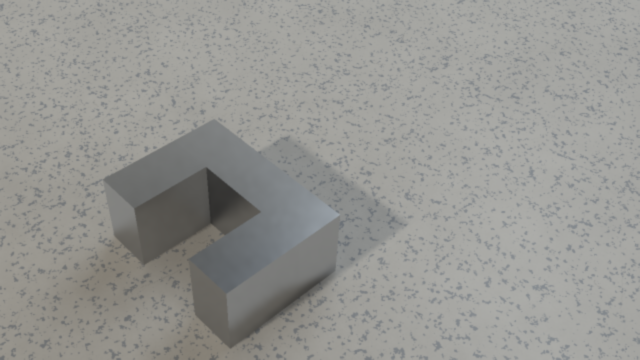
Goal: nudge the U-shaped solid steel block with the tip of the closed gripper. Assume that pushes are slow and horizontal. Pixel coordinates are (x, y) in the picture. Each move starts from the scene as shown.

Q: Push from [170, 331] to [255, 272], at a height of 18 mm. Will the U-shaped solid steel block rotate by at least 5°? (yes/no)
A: yes

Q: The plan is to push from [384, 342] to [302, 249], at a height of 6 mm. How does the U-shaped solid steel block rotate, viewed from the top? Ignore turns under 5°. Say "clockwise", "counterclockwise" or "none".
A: counterclockwise

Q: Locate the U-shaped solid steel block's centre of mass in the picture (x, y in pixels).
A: [229, 221]

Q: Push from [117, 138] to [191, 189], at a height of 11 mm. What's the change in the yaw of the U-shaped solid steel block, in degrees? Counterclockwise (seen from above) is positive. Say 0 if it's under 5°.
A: 0

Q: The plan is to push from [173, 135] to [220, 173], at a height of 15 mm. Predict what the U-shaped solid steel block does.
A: It slides, and turns clockwise by about 15° (seen from above).

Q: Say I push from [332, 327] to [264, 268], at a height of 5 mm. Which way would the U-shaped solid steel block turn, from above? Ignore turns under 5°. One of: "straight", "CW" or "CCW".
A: straight

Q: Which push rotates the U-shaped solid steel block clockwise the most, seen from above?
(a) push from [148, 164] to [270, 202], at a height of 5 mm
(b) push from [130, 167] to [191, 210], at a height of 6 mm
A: (a)

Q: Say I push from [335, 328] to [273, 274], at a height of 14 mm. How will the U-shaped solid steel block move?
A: It slides along with almost no turn.

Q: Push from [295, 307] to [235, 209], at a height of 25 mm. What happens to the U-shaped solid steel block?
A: It slides along with almost no turn.
